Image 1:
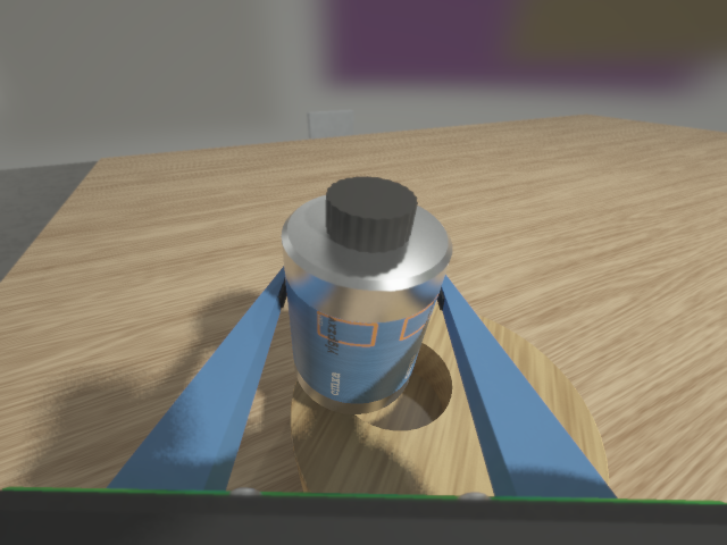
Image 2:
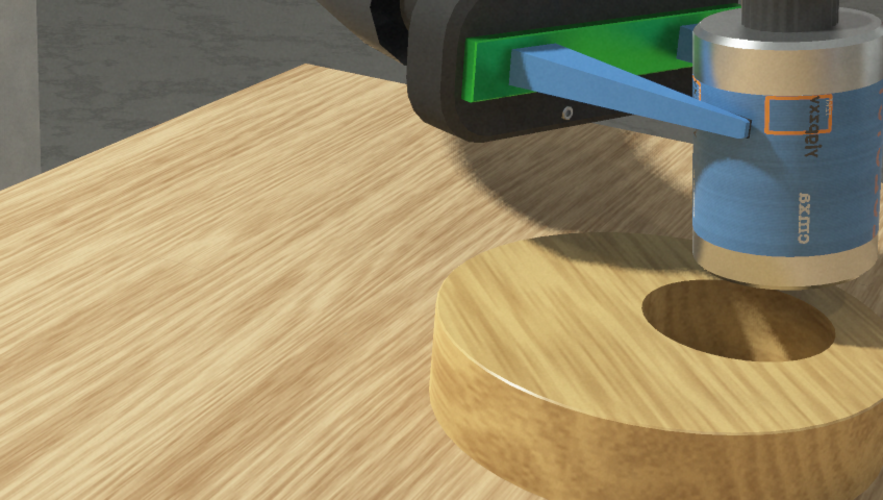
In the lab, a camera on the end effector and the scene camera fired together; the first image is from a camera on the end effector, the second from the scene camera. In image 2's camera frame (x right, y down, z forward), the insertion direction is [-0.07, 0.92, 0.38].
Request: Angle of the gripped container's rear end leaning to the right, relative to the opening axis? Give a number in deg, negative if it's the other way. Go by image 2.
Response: -8
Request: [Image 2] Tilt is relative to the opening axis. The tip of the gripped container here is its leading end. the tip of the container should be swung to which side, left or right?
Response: left
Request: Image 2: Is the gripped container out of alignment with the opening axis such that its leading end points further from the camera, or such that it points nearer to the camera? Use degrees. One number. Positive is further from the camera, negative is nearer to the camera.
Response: 0
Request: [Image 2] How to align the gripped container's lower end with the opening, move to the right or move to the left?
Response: left
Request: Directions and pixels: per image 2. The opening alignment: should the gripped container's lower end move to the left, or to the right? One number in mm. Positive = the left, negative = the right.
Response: 11
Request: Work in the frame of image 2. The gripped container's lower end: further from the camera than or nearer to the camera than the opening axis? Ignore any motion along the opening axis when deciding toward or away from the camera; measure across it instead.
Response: further
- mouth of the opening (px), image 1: (393, 375)
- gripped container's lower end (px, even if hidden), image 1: (353, 359)
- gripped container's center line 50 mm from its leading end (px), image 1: (361, 287)
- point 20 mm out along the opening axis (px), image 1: (396, 349)
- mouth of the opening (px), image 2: (737, 318)
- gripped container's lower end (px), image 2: (783, 258)
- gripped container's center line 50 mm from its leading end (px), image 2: (787, 111)
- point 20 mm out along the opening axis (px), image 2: (747, 261)
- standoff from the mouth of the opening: 16 mm
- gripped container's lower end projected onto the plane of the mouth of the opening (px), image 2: (776, 302)
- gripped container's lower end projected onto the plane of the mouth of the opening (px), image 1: (353, 378)
